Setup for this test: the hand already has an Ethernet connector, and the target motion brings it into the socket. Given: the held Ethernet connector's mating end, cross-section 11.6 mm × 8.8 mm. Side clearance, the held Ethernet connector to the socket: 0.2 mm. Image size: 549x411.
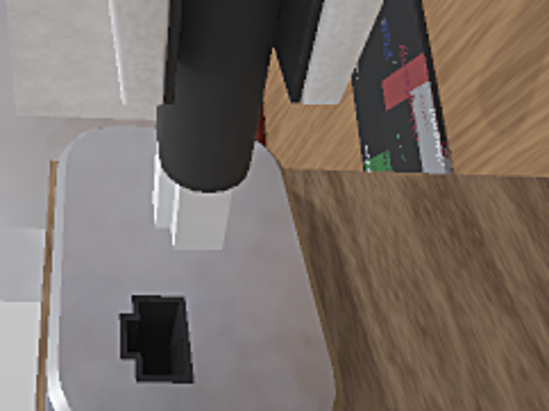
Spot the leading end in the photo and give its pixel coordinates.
(192, 214)
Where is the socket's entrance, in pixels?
(161, 337)
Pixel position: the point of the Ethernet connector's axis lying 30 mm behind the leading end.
(211, 59)
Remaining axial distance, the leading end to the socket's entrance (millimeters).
29 mm
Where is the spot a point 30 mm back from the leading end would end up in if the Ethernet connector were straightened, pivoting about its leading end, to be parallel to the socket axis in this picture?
(227, 57)
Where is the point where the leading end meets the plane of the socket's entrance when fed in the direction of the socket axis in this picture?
(169, 319)
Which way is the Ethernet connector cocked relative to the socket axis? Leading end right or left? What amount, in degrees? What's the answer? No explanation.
Right, 3°
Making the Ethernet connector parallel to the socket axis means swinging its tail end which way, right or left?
Right
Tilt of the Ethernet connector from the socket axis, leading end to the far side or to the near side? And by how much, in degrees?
Far side, 2°
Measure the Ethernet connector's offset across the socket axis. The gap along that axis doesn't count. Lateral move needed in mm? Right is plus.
-1 mm
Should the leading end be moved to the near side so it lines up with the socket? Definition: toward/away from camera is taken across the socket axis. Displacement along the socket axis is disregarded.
Yes
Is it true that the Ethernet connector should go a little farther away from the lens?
No
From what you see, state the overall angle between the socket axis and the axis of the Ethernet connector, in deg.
4°
